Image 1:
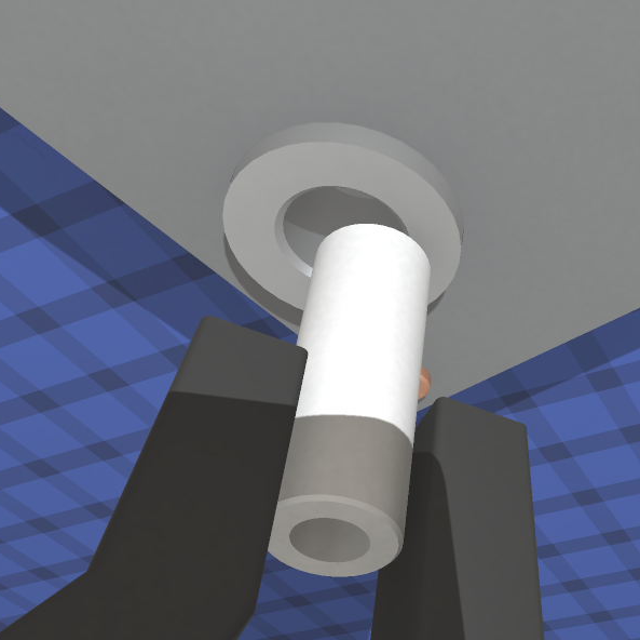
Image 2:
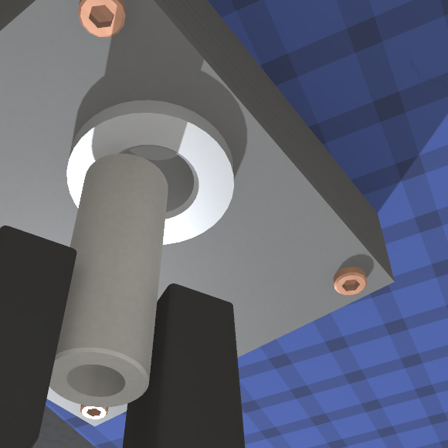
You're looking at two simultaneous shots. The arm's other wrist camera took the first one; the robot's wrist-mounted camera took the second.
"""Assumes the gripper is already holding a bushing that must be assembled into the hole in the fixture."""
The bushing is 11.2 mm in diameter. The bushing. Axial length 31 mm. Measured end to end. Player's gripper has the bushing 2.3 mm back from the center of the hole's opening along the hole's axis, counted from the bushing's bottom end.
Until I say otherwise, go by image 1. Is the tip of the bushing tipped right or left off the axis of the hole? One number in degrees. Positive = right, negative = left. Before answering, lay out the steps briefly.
Tip at (373, 269)
30 mm back along its center line: (332, 526)
If it were straight, that would be at (321, 534)
The difference has a component of 9.2 px right
At about 12.99 px/mm, that's 9.2 / 12.99 = 0.7 mm
Its tail end leans asin(0.7 / 30) = 1° that way, so its tip points left
=> -1

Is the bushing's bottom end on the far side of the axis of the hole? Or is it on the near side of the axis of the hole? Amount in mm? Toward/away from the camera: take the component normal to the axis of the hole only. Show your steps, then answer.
Image 1: tip at (373, 269), hole at (343, 240)
Image 2: tip at (126, 186), hole at (151, 184)
Let g be the gap along the axis, d the offset away from image 1's camera, and s the offset to the right in image 1
s ≈ 3.4 mm
In image 1 it looks 2.0 mm out along the axis: 0.69 g + 0.73 d - 0.02 s = 2.0
In image 2 it looks 0.6 mm out along the axis: 0.63 g - 0.77 d - 0.11 s = 0.6
Solving: g = 2.3 mm, d = 0.6 mm
=> 0.6 mm to the far side

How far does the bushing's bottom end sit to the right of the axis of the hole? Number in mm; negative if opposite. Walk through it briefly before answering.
Tip at (373, 269), hole at (343, 240)
Gap along the axis ≈ 2.3 mm
Pushed straight in, it lands at (376, 252)
Its miss has a component of 35.3 px right
Scale that way ≈ 10.42 px/mm
Offset = 35.3 / 10.42 = 3.4 mm
=> 3.4

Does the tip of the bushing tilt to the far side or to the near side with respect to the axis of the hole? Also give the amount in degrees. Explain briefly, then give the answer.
Tip at (373, 269)
30 mm back along its center line: (332, 526)
If it were straight, that would be at (321, 534)
The difference has a component of 9.0 px to the near side
At about 6.61 px/mm, that's 9.0 / 6.61 = 1.4 mm
Its tail end leans asin(1.4 / 30) = 3° that way, so its tip points to the far side
=> 3° to the far side
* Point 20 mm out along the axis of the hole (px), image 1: (306, 399)
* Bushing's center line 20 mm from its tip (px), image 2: (108, 300)
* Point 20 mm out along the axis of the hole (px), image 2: (143, 289)
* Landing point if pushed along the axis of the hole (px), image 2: (127, 175)

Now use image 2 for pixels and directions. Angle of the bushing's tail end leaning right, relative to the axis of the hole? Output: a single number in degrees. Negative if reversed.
-2

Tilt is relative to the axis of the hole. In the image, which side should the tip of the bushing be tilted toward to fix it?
Left
